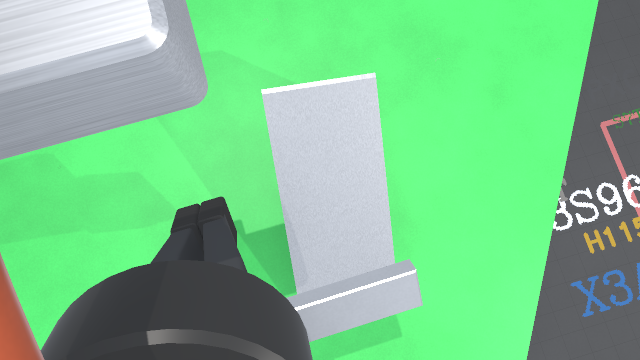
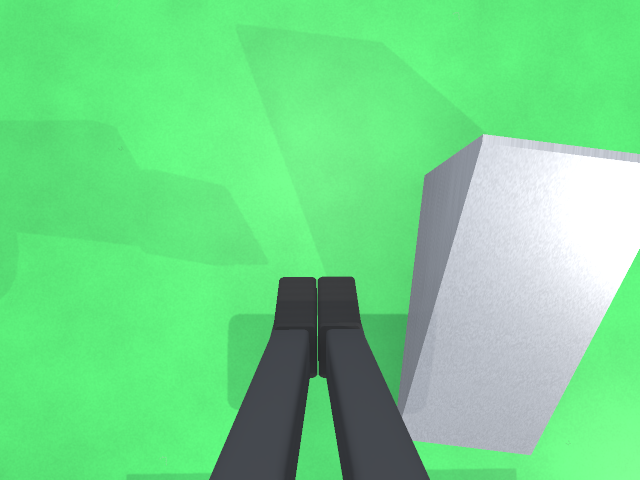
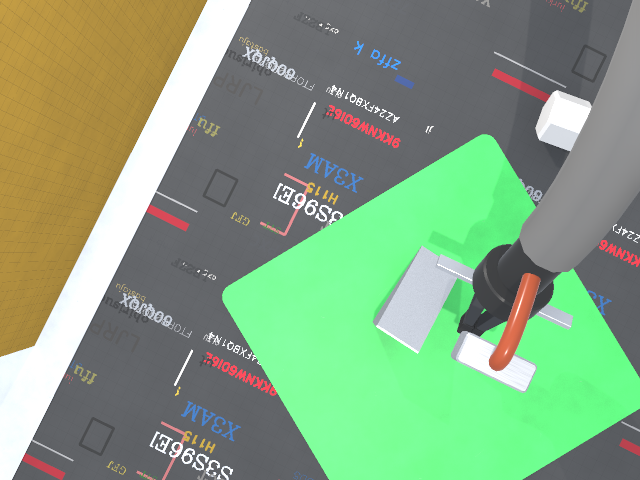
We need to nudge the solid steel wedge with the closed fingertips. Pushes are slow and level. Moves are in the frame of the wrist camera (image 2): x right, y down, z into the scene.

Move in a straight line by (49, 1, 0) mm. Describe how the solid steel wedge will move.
It slides, and turns counterclockwise by about 15° (seen from above).
